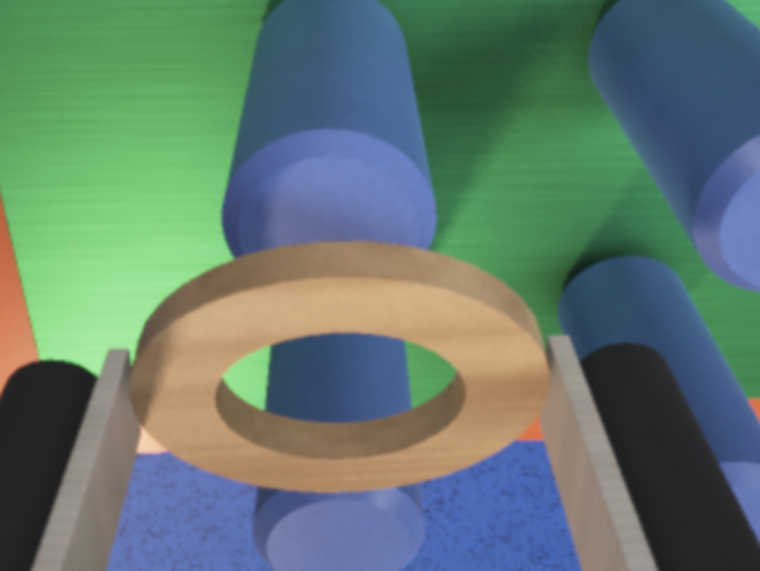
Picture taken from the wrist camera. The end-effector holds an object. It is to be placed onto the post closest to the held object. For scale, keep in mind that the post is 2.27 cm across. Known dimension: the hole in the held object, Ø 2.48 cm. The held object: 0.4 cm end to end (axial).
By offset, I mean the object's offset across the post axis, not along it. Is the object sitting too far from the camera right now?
Yes
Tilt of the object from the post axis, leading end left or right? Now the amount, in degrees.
0°
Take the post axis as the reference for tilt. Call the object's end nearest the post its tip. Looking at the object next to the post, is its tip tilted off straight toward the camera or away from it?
Its tip is tilted off toward the camera.
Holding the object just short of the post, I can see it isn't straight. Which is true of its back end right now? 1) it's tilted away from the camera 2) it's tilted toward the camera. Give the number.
1
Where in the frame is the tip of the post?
[328, 233]
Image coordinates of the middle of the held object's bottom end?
[340, 364]
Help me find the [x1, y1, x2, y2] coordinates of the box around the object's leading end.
[137, 238, 541, 456]
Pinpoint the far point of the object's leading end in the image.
[339, 456]
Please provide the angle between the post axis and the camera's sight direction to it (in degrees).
38°
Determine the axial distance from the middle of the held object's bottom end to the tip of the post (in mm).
6 mm
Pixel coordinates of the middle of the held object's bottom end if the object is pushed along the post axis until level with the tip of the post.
[340, 322]
